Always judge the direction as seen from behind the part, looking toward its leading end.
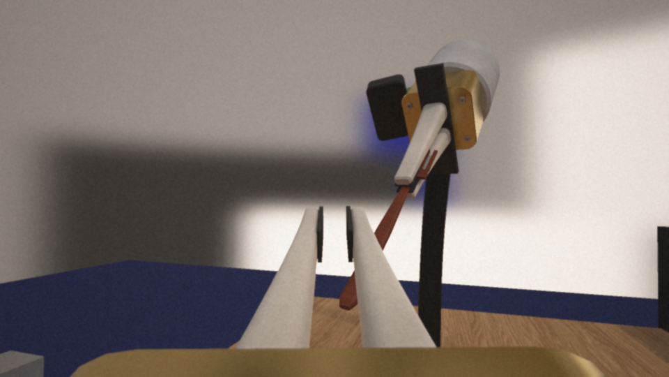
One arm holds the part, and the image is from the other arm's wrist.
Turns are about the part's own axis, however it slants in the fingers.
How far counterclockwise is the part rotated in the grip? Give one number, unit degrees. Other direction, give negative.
9
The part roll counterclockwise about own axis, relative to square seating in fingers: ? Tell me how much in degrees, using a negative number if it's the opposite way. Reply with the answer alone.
9
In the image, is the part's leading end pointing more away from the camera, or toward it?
toward
